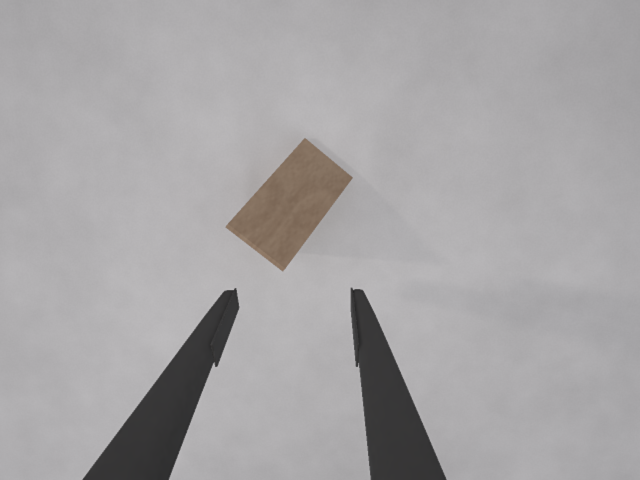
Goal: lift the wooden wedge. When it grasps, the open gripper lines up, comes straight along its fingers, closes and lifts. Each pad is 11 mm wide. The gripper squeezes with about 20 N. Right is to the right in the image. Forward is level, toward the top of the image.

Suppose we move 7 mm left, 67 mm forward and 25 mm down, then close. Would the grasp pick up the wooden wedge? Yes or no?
No

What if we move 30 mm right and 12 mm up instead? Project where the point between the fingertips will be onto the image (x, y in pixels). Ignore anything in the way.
(360, 308)

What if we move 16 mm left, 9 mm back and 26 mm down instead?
(269, 296)
